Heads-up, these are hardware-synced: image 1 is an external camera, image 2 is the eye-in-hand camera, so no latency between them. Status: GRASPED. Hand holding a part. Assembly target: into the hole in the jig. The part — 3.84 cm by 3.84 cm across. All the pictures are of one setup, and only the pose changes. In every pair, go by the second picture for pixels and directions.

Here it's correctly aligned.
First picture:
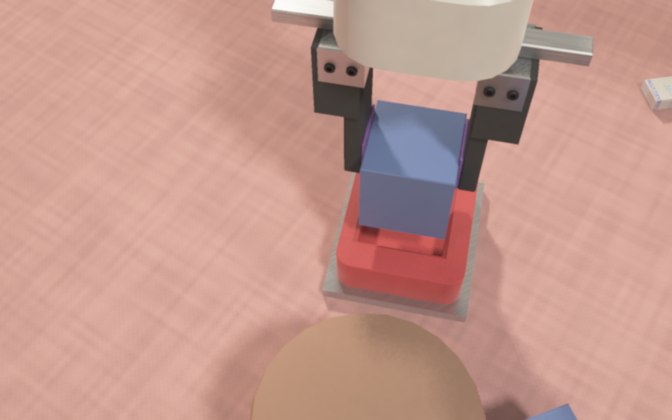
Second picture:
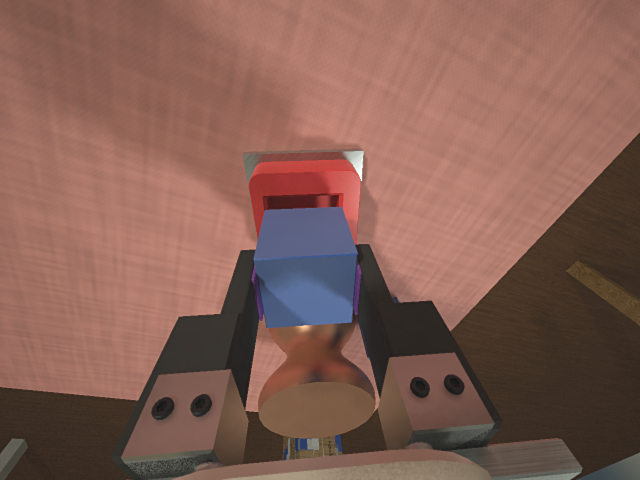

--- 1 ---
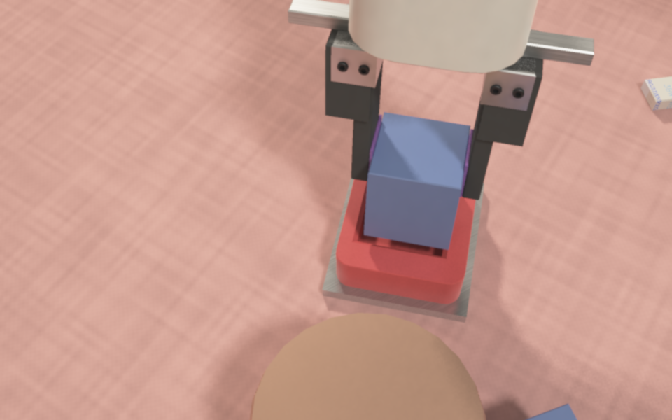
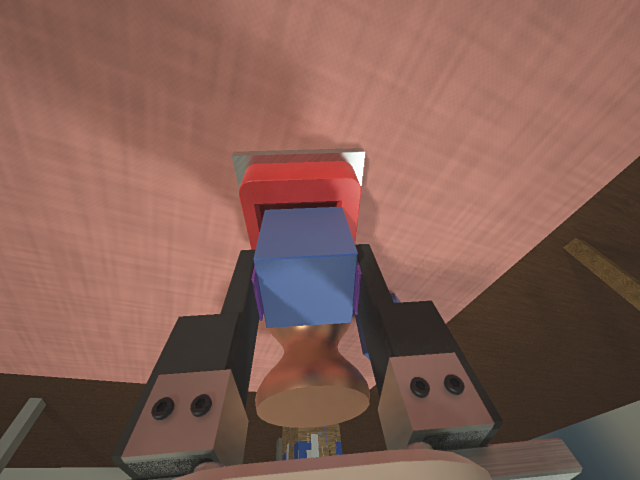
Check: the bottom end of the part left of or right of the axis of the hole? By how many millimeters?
2.6 mm right
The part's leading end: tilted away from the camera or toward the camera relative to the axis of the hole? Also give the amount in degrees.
7 degrees away
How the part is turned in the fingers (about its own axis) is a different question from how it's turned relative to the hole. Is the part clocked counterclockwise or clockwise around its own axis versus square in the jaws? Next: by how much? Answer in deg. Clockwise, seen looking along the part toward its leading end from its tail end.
0 degrees
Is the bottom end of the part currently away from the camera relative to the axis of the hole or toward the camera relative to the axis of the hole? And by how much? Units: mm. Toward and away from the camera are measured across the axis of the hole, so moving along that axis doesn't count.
0.7 mm away

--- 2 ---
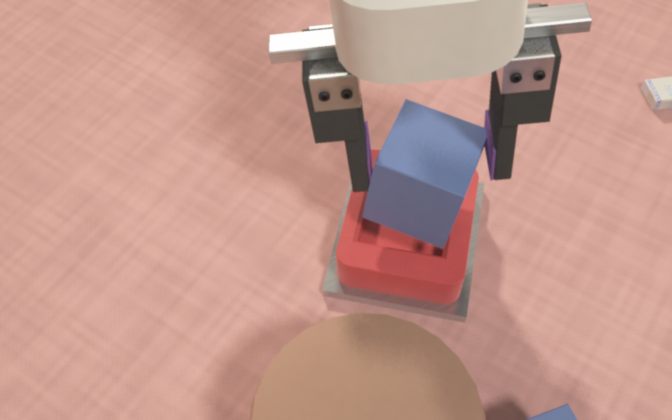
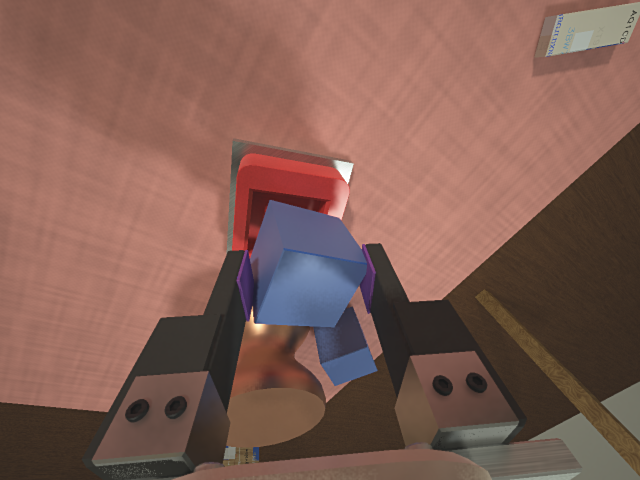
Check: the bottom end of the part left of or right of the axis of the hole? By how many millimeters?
3.6 mm right
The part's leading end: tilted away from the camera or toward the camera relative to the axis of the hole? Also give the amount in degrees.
1 degree toward
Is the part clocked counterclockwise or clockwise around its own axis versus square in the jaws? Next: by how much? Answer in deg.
24 degrees clockwise
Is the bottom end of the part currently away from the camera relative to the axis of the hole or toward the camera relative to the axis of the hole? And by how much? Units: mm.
1.1 mm away

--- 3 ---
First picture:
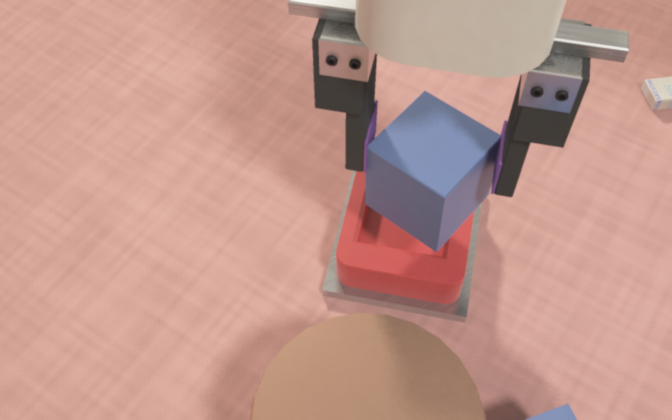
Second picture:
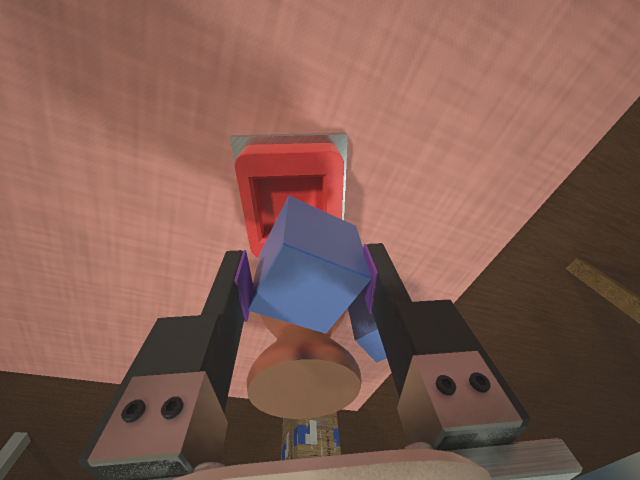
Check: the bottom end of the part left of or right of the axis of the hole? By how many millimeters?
9.1 mm right
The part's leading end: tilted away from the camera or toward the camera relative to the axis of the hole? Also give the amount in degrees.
1 degree toward
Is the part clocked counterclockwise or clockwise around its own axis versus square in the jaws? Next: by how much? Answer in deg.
29 degrees clockwise
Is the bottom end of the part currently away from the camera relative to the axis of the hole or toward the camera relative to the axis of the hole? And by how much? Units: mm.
6.0 mm away

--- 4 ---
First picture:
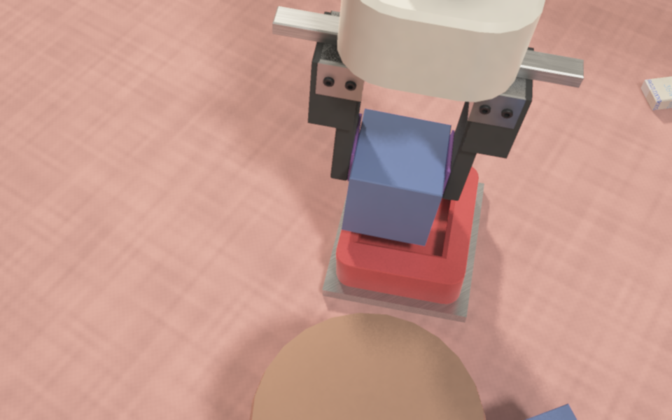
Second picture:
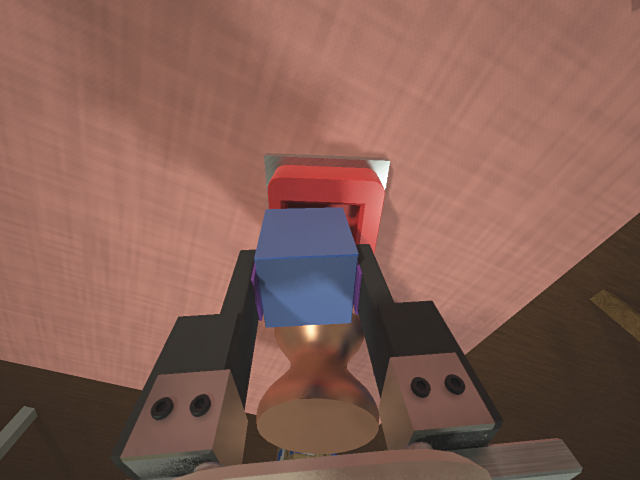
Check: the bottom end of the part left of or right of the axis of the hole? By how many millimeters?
8.5 mm left
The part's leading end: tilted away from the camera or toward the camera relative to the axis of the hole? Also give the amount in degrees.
0 degrees
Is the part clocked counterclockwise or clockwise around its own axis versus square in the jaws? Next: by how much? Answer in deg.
1 degree clockwise
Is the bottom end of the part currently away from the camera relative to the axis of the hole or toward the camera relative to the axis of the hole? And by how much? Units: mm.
0.1 mm toward

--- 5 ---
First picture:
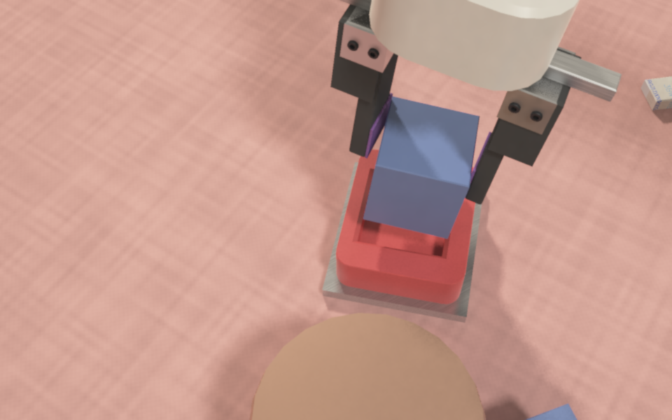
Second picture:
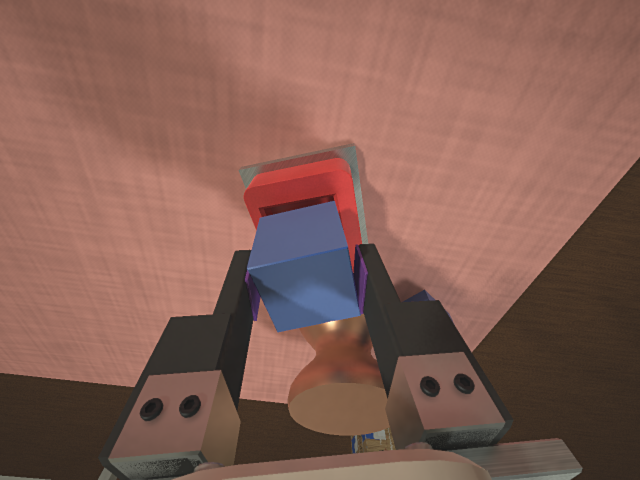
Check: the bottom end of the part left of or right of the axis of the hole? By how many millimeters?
0.4 mm right
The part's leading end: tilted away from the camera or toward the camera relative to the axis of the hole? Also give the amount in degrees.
2 degrees away
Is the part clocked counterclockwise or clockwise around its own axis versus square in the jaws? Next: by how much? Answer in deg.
11 degrees counterclockwise
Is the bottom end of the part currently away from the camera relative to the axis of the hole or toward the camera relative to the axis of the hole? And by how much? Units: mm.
2.9 mm toward
